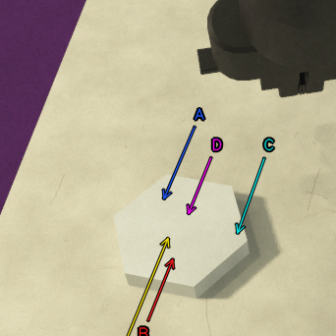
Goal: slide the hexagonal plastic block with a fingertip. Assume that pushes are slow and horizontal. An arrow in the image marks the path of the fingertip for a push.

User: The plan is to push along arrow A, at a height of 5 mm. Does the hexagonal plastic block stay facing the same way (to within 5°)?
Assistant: No.
